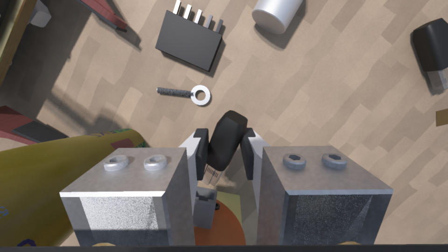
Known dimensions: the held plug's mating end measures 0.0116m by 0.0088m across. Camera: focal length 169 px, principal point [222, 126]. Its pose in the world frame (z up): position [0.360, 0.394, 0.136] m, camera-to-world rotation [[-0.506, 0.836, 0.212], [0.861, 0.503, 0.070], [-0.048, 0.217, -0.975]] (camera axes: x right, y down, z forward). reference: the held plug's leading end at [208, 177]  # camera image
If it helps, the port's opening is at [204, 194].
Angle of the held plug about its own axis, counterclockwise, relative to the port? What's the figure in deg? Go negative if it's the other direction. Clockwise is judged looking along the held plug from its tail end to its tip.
-20
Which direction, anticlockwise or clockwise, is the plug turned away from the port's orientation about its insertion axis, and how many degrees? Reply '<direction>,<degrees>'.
clockwise,20
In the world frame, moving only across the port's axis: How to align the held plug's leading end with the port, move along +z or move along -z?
+z
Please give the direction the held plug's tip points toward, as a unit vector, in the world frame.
[0.94, 0.15, -0.30]
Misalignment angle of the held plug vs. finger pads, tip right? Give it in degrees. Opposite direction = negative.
-20
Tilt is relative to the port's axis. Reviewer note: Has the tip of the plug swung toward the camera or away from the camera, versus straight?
The tip has swung 18° away from the camera.
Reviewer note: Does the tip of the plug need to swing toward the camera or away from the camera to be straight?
The tip needs to swing 18° toward the camera.
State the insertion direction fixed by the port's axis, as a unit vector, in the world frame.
[0.94, 0.34, 0.00]
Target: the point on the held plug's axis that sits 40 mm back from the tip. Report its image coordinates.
[232, 126]
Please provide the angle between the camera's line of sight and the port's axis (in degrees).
55°
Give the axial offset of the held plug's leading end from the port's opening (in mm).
10.8 mm
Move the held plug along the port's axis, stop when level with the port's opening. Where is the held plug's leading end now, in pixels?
[206, 193]
